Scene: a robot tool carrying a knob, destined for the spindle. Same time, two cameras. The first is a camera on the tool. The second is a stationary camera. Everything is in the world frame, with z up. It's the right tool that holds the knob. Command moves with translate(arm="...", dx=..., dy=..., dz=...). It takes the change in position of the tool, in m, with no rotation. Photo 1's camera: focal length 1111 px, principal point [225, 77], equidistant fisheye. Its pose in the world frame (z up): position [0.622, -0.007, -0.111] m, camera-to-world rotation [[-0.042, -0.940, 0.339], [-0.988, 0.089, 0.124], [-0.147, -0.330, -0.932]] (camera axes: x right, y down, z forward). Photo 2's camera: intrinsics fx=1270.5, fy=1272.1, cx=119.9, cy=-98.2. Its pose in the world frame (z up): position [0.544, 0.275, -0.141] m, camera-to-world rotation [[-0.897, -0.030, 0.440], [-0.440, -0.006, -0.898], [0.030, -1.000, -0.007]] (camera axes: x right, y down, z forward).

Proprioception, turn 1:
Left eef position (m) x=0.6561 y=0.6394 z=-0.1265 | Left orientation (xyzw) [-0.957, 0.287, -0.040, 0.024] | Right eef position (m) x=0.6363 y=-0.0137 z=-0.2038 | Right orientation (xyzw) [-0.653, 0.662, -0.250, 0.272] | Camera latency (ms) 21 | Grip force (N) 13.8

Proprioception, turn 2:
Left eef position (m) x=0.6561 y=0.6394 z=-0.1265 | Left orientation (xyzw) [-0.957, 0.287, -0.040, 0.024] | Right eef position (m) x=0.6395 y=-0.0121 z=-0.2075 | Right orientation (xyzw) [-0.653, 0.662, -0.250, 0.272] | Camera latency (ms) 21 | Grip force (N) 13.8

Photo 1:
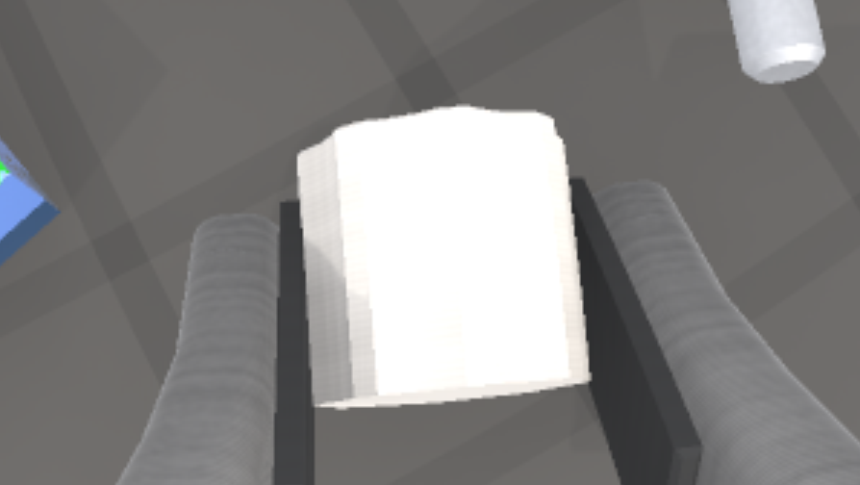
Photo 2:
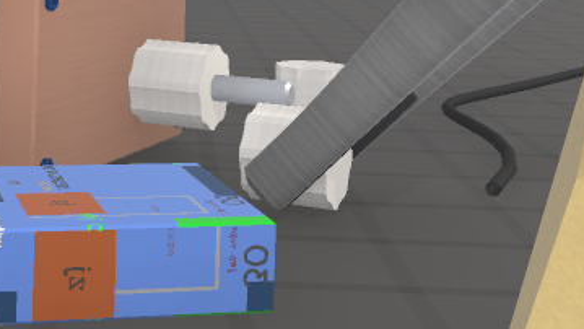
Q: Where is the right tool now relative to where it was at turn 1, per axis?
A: x=0.0032 y=0.0016 z=-0.0037
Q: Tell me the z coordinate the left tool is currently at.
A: -0.1265
